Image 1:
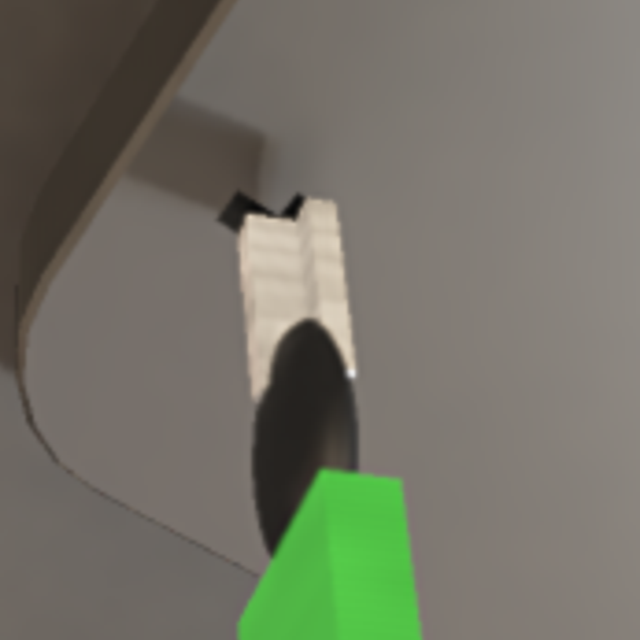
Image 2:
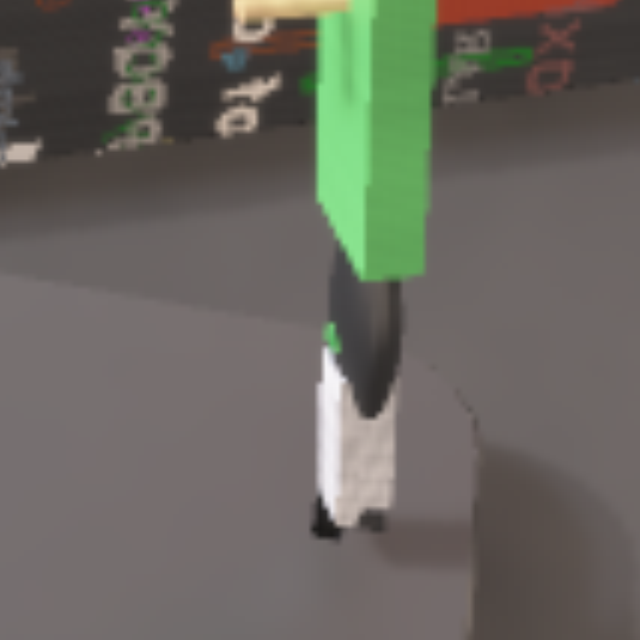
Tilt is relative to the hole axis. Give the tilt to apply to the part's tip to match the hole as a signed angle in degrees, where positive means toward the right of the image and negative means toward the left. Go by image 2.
-7.9°
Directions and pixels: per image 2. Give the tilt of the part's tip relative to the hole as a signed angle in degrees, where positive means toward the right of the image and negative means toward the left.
+7.9°
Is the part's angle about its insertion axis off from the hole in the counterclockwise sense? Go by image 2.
Yes.
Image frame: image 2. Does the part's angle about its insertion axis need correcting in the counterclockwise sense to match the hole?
No.
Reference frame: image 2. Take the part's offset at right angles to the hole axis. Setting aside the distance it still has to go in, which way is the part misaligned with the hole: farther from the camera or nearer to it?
Nearer
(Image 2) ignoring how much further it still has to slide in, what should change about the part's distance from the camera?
make it farther
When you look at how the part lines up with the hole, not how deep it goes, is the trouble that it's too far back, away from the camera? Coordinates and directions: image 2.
No
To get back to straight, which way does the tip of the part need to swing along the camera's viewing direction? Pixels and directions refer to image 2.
Away from the camera
